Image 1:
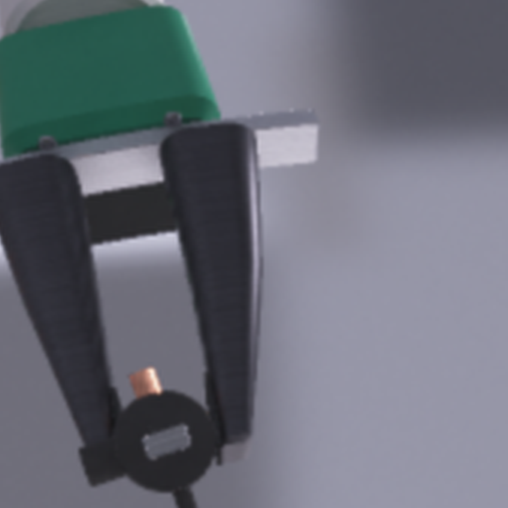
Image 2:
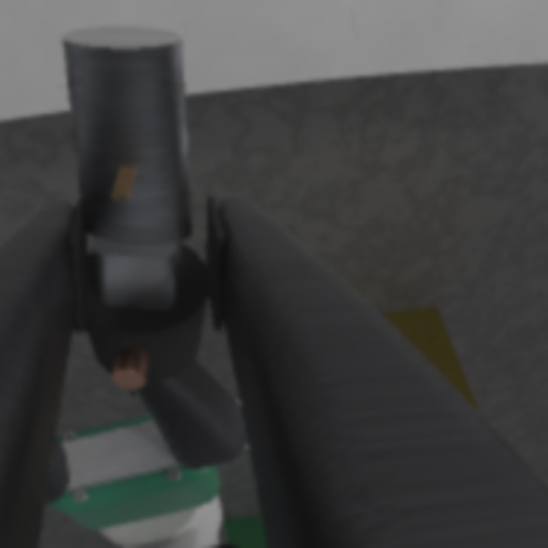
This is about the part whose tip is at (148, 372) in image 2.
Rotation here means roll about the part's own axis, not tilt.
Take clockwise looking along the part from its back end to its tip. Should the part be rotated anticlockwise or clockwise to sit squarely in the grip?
Anticlockwise
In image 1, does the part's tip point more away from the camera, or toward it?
Toward
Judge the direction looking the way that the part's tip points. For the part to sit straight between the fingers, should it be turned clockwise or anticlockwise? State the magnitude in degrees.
Anticlockwise, 9.8°
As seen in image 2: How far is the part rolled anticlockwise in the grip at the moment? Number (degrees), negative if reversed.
-9.8
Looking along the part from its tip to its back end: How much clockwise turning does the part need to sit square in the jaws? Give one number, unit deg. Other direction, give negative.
+9.8
